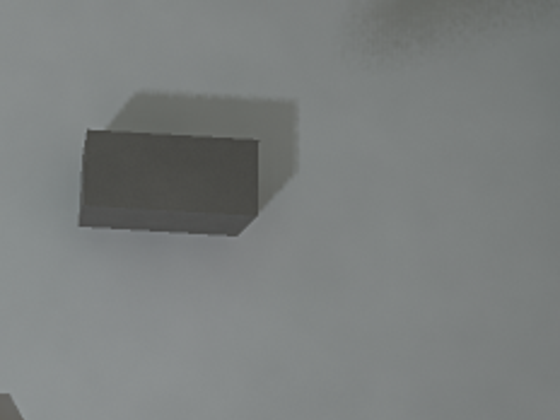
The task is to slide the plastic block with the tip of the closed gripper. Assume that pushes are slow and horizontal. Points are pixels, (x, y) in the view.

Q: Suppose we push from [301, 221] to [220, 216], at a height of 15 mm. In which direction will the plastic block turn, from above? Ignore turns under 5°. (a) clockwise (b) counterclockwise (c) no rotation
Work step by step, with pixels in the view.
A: In the view, it goes mostly left.
The center of mass is at [164, 185].
The push's line passes below the center of mass.
Pushing left, below the center of mass, turns it clockwise.
Answer: a
